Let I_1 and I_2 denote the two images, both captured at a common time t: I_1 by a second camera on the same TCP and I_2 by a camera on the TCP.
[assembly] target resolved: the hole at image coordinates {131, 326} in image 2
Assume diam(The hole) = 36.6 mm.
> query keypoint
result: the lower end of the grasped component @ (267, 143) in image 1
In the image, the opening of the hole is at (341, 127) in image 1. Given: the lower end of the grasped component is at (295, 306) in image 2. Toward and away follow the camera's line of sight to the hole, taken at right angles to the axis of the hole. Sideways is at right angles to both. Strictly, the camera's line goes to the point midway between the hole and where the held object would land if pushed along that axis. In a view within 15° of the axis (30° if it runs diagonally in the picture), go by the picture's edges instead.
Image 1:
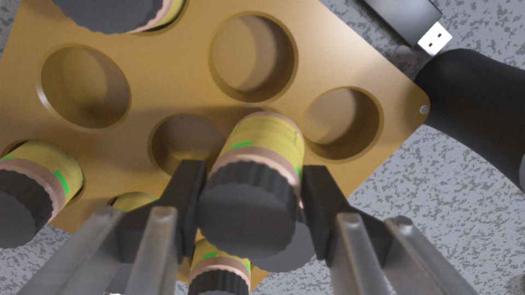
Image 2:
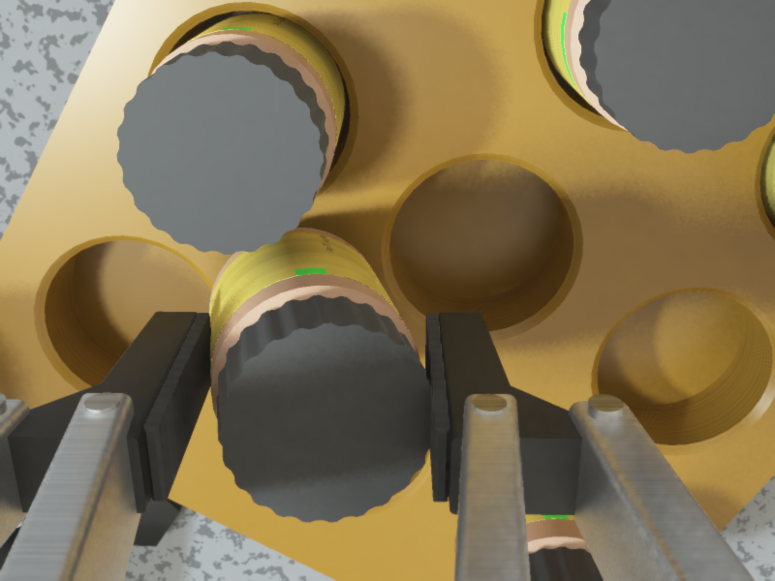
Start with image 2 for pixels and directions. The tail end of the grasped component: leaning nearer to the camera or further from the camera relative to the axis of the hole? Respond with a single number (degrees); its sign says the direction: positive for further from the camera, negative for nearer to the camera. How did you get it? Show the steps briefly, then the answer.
Leading end at (295, 306)
50 mm back along its center line: (329, 423)
If it were straight, that would be at (260, 448)
The difference has a component of 46.0 px nearer to the camera
At about 6.04 px/mm, that's 46.0 / 6.04 = 7.6 mm
Its tail end leans asin(7.6 / 50) = 9° that way, so its leading end points further from the camera
So: -9
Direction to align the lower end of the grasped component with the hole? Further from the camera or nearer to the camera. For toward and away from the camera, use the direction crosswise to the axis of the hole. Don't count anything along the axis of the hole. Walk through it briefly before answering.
Image 2: leading end at (295, 306), hole at (131, 326)
Image 1: leading end at (267, 143), hole at (341, 127)
Let g be the gap along the axis, d the offset away from image 2's camera, and s the offset to the right in image 2
s ≈ 27.9 mm
In image 2 it looks -19.2 mm out along the axis: 0.5 g + 0.86 d - 0.13 s = -19.2
In image 1 it looks -12.9 mm out along the axis: 0.48 g - 0.32 d - 0.81 s = -12.9
Solving: g = 5.9 mm, d = -21.5 mm
So: further
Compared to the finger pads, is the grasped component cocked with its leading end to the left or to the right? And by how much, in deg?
left, 12°
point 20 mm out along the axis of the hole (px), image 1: (355, 146)
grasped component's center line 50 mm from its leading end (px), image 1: (244, 221)
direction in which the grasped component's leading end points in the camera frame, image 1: [0.17, -0.49, 0.85]
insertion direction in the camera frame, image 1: [-0.03, -0.44, 0.90]
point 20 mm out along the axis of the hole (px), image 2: (102, 373)
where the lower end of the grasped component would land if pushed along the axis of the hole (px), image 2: (298, 295)
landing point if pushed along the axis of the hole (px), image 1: (266, 138)
